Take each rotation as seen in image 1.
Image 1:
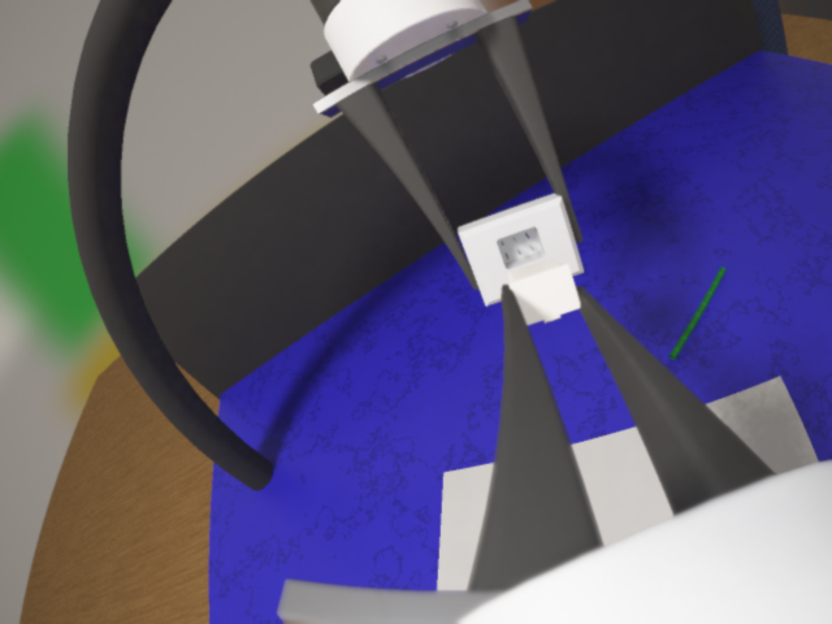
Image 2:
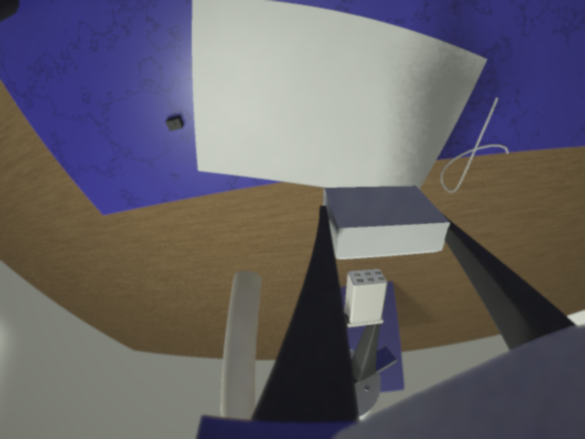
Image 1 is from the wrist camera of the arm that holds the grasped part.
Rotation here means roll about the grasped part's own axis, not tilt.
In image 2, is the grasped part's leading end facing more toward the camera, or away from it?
toward
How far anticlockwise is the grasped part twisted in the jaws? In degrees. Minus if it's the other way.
+21
